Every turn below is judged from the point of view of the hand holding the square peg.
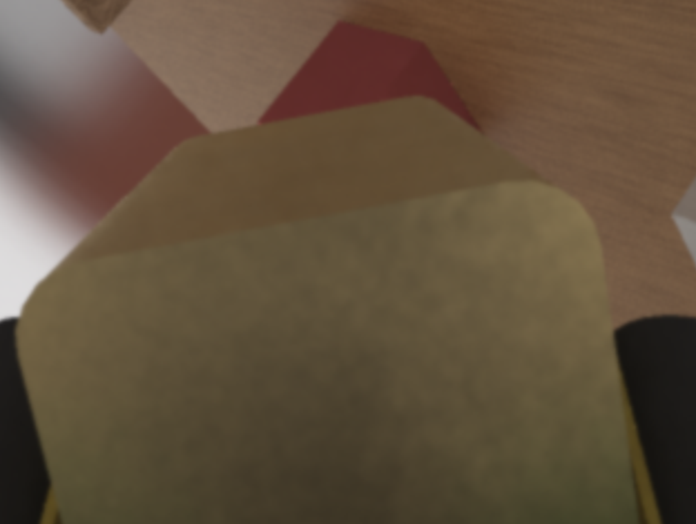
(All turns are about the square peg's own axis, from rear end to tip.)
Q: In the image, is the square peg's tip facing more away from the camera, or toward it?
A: Away

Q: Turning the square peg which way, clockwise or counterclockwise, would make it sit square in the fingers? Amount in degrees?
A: 10 deg clockwise

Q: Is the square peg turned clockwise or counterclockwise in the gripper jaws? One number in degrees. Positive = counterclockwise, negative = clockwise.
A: +10
